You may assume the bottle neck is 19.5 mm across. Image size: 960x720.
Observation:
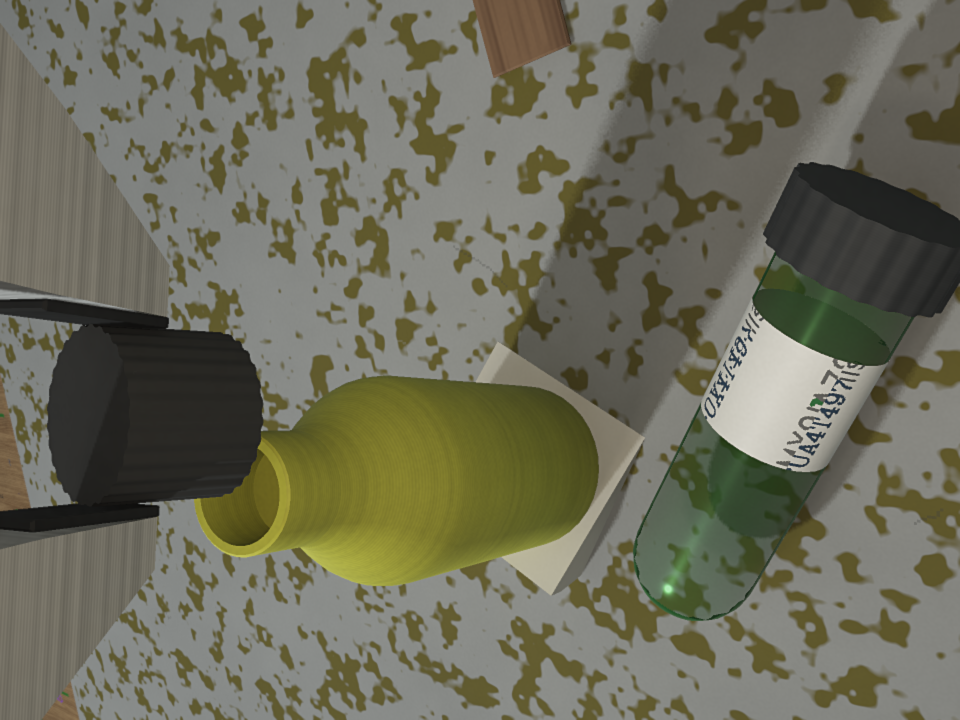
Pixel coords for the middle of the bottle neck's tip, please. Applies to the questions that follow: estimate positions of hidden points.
(238, 494)
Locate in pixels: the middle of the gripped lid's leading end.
(215, 414)
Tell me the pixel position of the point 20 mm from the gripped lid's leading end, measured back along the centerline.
(87, 415)
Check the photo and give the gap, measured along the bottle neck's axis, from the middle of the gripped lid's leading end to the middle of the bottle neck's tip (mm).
3.5 mm
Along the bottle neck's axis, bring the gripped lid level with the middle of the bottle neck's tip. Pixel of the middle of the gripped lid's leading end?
(231, 414)
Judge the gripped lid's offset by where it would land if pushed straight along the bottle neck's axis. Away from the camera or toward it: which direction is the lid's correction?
Toward the camera.
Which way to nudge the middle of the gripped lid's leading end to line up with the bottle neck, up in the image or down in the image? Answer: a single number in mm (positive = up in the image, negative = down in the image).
-12.4
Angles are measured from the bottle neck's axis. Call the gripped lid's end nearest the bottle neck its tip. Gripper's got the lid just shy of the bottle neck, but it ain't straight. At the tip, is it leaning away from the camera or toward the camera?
Toward
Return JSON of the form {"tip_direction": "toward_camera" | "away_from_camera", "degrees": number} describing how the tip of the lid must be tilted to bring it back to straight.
{"tip_direction": "away_from_camera", "degrees": 15}
